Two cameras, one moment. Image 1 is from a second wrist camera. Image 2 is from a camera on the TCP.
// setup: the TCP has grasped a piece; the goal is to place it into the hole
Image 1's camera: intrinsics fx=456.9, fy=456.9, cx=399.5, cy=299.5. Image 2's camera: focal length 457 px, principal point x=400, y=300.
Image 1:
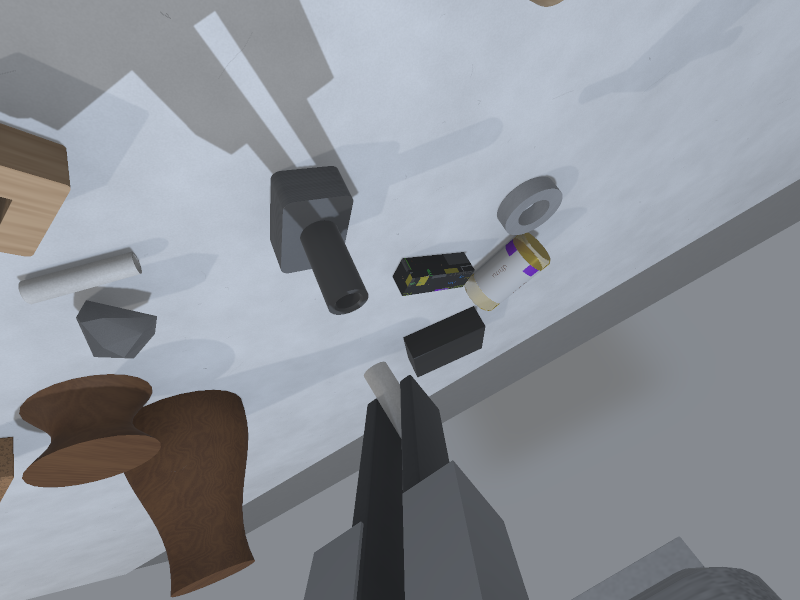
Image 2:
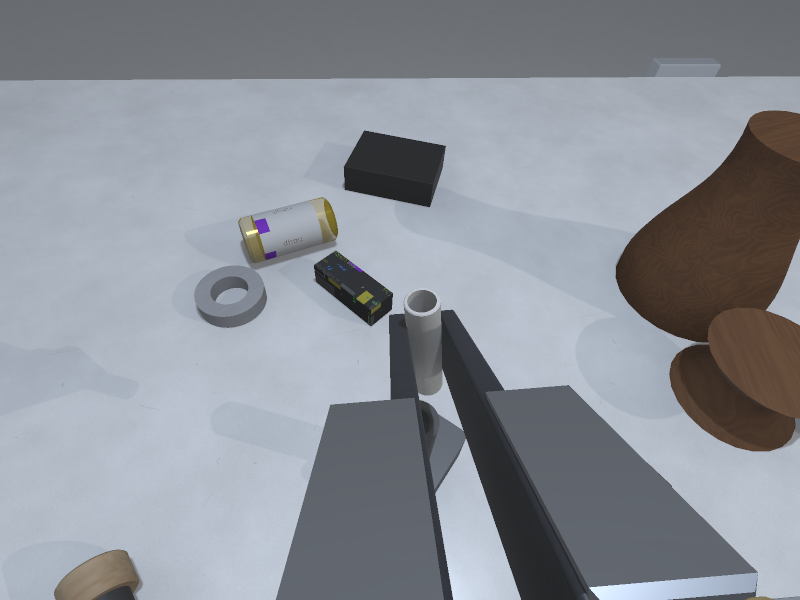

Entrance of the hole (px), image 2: x=417, y=420
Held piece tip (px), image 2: x=427, y=382
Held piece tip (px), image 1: x=375, y=369

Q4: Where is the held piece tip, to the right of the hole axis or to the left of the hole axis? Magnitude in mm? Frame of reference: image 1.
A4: Left, 1.1 mm

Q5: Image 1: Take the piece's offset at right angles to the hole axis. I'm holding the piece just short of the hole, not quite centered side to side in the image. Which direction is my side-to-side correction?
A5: Rightward.
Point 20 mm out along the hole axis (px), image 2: x=421, y=398
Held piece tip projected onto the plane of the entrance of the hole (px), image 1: x=346, y=303
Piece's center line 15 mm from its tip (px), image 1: x=393, y=400
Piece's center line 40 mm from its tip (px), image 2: x=422, y=312

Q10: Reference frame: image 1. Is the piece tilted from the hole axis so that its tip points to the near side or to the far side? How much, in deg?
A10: 0 degrees

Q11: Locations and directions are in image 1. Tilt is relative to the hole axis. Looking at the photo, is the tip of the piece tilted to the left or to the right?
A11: To the left.

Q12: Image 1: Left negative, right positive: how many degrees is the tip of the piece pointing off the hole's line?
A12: -8°
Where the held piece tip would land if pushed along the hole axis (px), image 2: x=419, y=421
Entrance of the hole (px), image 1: x=348, y=302
